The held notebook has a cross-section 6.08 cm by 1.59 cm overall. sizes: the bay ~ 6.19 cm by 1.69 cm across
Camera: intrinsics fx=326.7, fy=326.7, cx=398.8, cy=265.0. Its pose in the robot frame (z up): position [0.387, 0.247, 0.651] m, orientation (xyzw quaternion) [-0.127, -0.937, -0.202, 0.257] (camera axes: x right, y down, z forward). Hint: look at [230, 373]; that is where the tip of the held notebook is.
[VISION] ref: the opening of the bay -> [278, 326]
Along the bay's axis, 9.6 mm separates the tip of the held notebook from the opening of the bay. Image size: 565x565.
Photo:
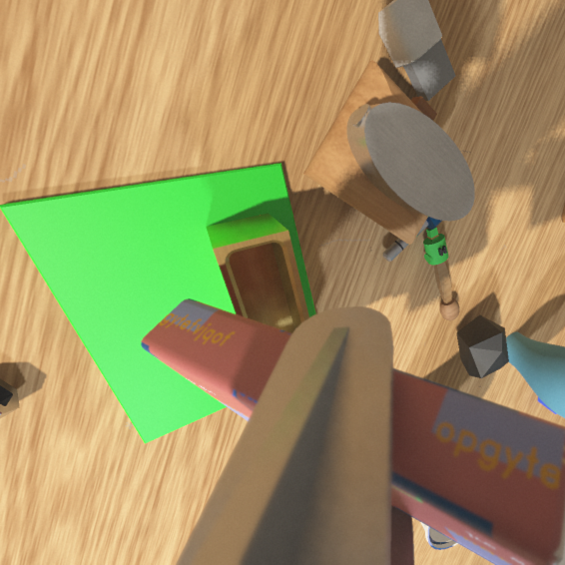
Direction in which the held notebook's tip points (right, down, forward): [-0.87, -0.15, 0.47]
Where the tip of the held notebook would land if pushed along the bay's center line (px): [226, 357]
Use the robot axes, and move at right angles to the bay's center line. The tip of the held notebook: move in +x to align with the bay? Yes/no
No
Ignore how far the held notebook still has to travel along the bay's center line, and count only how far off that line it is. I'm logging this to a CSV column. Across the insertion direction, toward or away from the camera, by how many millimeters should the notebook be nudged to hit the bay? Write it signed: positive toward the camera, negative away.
4
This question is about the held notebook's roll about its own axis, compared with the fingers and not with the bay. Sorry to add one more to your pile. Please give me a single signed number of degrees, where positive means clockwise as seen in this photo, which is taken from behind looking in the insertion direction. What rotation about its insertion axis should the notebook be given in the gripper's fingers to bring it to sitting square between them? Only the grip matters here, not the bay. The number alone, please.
20
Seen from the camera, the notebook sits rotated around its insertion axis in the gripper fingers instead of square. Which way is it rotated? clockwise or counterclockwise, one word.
counterclockwise
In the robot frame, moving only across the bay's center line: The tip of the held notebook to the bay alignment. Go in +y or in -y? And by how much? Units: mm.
3 mm -y
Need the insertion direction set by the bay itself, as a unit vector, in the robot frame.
[0.00, 0.00, -1.00]
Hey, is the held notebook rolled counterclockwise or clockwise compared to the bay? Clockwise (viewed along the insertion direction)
Counterclockwise
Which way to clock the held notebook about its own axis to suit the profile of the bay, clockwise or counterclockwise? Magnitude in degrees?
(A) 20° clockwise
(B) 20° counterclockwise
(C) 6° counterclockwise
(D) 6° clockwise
A
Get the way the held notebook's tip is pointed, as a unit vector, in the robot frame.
[0.48, -0.04, -0.88]
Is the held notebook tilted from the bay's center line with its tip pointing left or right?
Left
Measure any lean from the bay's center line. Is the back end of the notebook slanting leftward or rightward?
It slants rightward.
